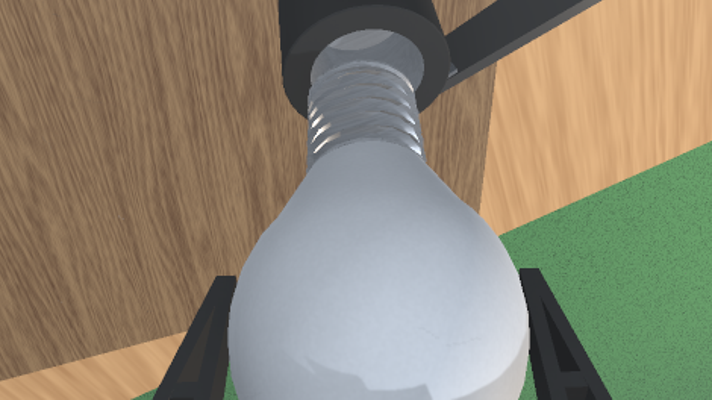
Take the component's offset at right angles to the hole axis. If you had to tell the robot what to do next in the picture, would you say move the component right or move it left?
I'd say move it right.

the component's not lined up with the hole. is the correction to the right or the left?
to the right

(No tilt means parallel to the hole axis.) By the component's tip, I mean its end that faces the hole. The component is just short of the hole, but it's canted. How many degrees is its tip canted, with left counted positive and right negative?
-4°

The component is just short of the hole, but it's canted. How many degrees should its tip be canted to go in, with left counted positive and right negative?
+4°

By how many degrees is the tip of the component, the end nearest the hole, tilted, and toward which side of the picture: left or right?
4° to the right

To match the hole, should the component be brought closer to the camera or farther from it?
Closer

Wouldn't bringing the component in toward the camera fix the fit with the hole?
Yes
